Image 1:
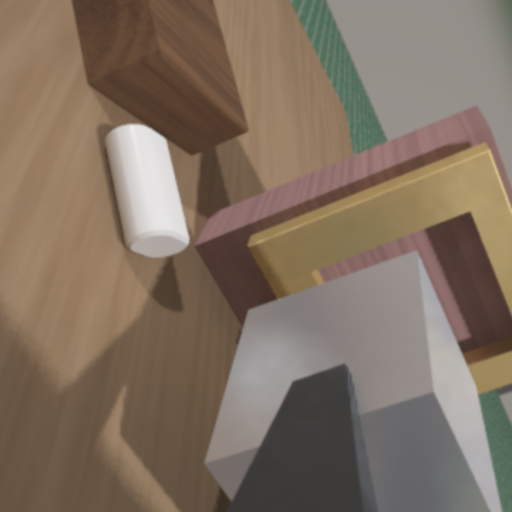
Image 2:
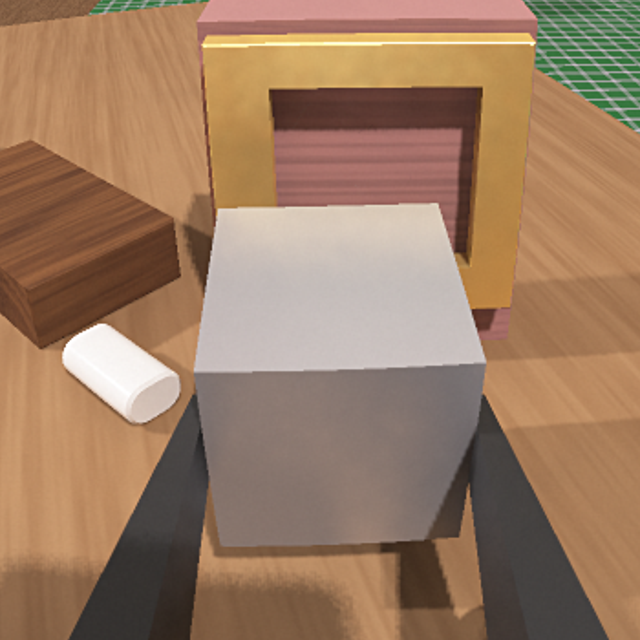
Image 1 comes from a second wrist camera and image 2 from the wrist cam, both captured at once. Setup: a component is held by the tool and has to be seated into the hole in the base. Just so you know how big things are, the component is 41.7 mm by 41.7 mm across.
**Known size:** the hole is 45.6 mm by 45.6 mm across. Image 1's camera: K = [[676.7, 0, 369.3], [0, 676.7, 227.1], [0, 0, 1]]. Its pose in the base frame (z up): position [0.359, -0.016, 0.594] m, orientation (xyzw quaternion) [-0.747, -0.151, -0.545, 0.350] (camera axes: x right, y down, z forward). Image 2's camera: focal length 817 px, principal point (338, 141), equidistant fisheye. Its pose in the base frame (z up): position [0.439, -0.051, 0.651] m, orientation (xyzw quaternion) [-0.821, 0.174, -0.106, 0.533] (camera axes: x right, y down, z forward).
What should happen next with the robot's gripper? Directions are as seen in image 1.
Tilt the component's back end 3° closer to the camera, pivoting on its leading end. Shift the component 0.0147 m right and 0.0058 m farther from the camera. Then slide it straight in.
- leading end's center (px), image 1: (365, 349)
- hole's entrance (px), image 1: (420, 310)
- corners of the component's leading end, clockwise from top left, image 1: (248, 309), (416, 250), (476, 386), (322, 434)
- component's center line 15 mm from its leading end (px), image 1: (365, 391)
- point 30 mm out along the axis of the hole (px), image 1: (429, 376)
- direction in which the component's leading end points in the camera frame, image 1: [0.00, -0.46, 0.89]
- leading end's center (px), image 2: (329, 295)
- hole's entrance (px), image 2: (375, 183)
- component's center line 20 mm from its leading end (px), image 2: (333, 359)
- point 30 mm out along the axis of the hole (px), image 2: (381, 255)
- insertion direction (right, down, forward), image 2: [0.00, -0.41, 0.91]
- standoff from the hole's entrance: 0.0260 m
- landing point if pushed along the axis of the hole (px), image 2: (330, 230)
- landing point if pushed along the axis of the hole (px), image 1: (366, 295)

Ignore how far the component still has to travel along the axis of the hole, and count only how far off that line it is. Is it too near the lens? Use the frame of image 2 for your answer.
No

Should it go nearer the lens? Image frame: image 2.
Yes

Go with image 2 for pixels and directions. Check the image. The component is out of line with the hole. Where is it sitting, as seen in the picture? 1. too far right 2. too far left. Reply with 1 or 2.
2

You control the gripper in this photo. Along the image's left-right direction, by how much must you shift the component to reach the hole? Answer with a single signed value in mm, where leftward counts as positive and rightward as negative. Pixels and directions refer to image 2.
-10.6 mm
